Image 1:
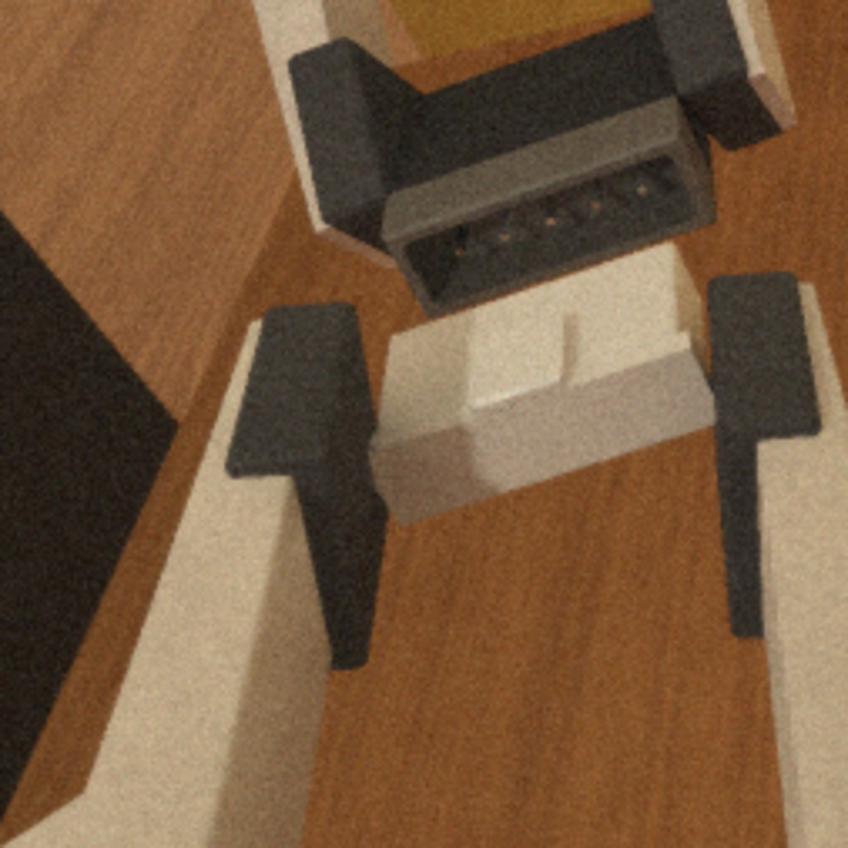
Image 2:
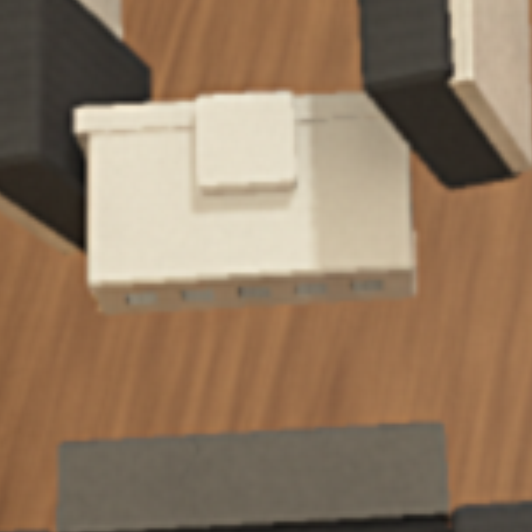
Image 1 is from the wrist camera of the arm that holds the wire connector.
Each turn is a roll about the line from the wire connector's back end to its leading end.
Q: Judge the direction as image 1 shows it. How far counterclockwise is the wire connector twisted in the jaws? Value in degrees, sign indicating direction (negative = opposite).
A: 18
